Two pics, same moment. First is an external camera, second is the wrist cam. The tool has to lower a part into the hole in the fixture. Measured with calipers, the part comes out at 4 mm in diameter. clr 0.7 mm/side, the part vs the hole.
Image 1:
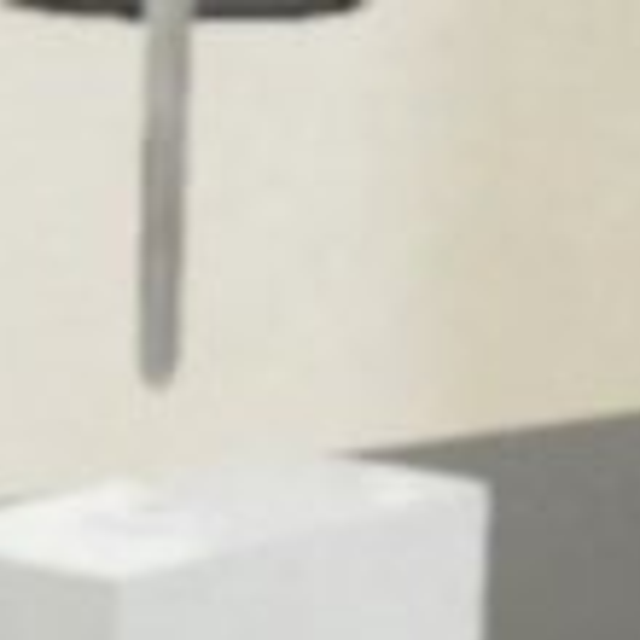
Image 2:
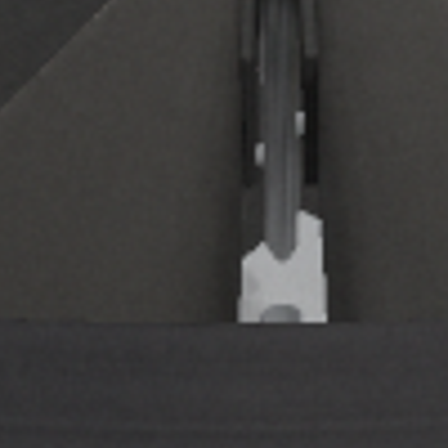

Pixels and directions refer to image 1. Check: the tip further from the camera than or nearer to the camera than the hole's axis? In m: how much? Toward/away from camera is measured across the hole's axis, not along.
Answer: 0.0005 m nearer

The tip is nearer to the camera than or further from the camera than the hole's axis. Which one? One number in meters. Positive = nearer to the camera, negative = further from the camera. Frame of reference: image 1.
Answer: 0.0005

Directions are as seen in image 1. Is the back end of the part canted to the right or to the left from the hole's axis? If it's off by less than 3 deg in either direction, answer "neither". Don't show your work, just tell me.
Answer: neither

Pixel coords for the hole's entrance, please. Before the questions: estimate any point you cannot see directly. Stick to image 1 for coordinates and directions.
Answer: (155, 508)

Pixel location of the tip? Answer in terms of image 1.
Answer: (157, 389)

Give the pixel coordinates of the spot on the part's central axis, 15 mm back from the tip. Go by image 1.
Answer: (162, 211)

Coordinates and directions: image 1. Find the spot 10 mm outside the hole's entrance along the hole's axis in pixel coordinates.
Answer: (159, 391)

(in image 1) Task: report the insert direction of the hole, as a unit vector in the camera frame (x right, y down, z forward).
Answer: [-0.02, 0.94, 0.35]

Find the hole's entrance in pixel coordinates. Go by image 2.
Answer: (281, 318)

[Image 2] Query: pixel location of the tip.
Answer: (282, 256)

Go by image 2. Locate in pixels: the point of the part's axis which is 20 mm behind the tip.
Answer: (280, 124)

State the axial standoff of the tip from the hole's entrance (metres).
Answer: 0.0103

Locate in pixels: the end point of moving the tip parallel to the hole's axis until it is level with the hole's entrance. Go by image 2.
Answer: (283, 315)

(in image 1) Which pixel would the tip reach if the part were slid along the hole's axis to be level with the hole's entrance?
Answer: (153, 509)
